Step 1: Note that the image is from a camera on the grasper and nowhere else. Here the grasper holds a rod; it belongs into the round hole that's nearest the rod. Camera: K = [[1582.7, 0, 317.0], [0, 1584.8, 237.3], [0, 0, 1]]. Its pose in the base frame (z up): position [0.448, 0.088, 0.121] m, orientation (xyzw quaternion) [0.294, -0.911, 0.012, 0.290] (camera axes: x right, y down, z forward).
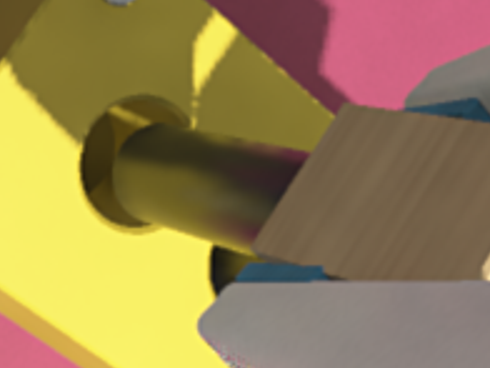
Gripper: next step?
It's lined up and straight, so slide it straight in.
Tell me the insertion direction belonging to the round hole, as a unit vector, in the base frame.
[0.00, 0.00, -1.00]
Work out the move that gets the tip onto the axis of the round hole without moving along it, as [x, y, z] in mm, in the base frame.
[0.8, -0.1, 0.0]
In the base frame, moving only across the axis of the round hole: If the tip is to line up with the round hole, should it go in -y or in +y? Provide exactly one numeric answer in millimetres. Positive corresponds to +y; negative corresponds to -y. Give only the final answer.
-0.1
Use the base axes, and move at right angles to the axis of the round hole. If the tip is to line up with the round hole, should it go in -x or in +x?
+x
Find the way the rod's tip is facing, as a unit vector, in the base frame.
[0.00, 0.00, -1.00]
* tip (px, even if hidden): (156, 172)
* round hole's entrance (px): (141, 165)
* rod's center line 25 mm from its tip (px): (268, 201)
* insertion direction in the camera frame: [-0.54, -0.15, 0.83]
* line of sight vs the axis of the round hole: 27°
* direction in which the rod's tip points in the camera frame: [-0.53, -0.15, 0.83]
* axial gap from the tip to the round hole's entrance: 2.7 mm
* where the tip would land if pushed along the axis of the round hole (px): (145, 170)
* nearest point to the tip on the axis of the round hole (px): (151, 167)
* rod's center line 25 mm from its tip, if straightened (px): (269, 201)
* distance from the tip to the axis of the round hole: 0.8 mm
